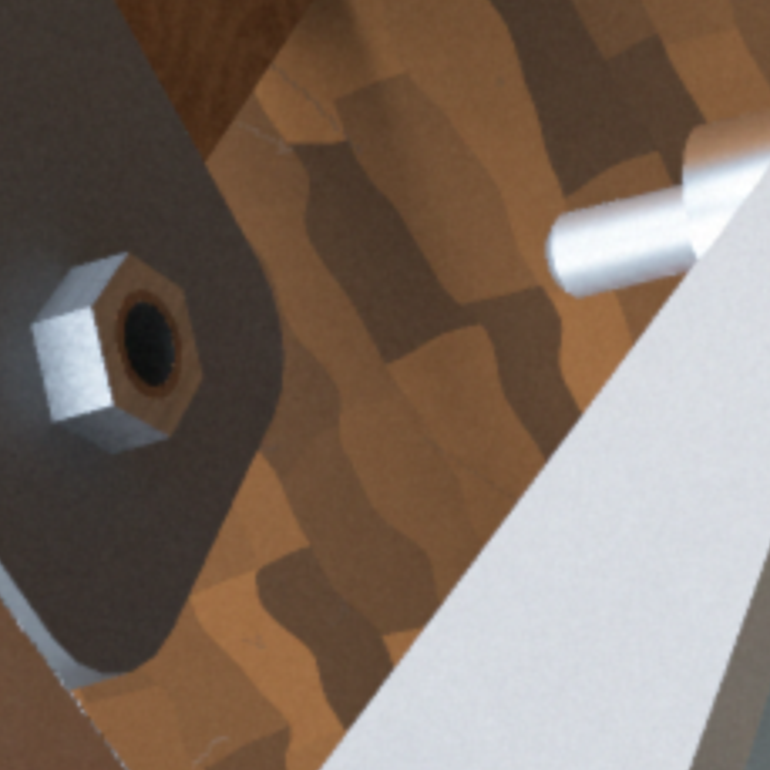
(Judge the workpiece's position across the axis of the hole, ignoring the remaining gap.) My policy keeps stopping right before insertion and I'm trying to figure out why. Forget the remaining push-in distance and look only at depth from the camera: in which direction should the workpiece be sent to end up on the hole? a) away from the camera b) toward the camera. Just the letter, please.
a
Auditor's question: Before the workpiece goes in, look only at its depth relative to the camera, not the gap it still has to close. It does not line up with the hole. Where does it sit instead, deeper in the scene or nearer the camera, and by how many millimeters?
Nearer the camera, 4.8 mm
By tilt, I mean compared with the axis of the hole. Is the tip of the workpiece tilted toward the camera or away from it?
away
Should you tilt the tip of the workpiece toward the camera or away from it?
toward
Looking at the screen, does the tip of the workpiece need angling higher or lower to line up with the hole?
Lower
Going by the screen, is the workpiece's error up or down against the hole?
The error is down on the screen.
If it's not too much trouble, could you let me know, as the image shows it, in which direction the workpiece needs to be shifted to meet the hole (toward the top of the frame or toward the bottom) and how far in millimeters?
Toward the top of the frame, 2.2 mm
